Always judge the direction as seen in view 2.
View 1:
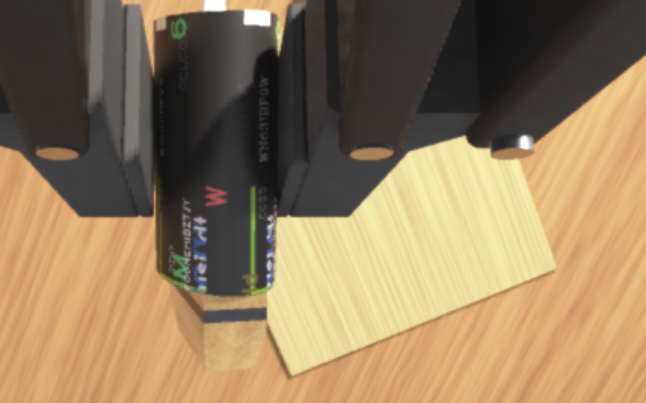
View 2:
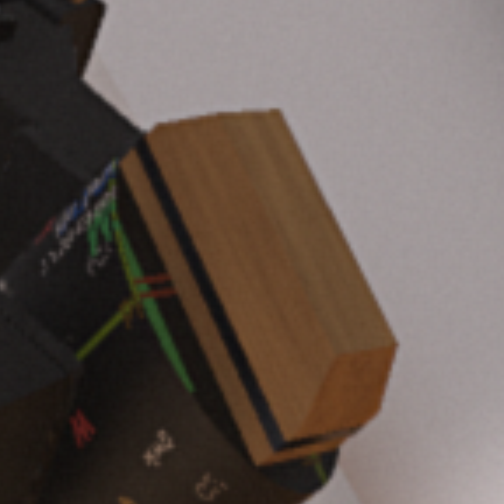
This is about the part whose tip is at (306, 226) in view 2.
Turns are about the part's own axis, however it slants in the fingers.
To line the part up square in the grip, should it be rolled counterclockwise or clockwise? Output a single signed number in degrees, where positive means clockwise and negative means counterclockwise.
-12
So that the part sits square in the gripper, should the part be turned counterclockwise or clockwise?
Counterclockwise
